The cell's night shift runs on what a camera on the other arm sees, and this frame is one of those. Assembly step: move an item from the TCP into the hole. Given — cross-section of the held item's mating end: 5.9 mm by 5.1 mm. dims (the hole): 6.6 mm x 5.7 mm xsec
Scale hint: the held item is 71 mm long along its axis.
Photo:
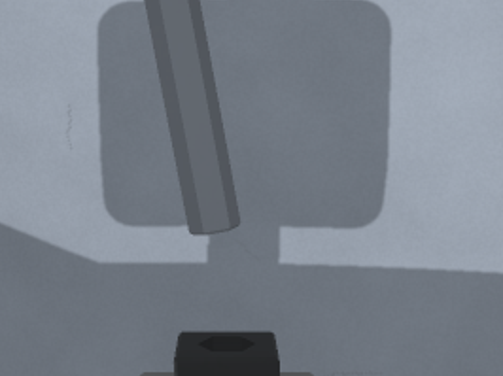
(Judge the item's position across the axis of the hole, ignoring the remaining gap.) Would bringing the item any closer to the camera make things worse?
No
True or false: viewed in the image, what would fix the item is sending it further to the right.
True
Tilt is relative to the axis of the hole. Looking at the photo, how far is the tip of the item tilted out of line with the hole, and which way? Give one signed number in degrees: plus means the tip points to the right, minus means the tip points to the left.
10°
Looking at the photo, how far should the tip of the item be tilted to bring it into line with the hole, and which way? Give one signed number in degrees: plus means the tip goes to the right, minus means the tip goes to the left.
-10°
